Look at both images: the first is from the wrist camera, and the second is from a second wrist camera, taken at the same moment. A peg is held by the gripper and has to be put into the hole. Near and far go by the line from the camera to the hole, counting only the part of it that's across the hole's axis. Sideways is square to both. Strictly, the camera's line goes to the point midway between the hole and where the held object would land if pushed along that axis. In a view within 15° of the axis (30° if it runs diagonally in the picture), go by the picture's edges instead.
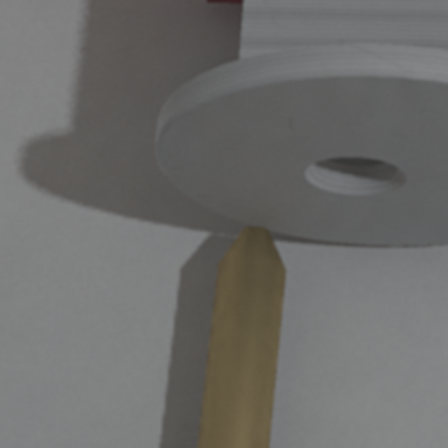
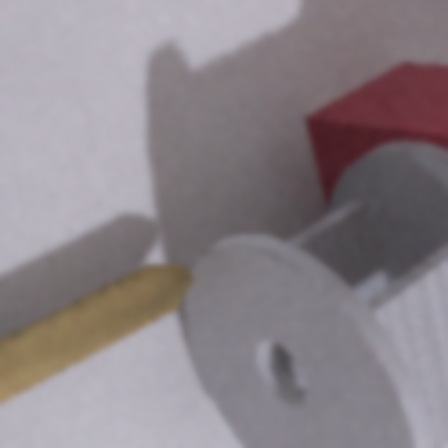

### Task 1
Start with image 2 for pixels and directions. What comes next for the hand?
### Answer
Tilt the peg's rear end 2.1 degrees down in the image, pivoting on its tip. Shift the peg 19 mm down in the image and 7 mm toward the camera. Then slide it straight in.
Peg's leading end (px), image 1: [256, 230]
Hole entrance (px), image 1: [355, 176]
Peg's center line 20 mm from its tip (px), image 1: [238, 397]
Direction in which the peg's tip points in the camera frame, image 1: [0.03, -0.94, 0.35]
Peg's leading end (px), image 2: [186, 274]
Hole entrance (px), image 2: [282, 374]
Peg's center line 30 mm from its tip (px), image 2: [13, 365]
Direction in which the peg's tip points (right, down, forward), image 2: [0.78, -0.33, 0.53]
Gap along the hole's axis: 0 mm
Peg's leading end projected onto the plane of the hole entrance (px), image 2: [187, 273]
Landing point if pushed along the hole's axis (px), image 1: [256, 228]
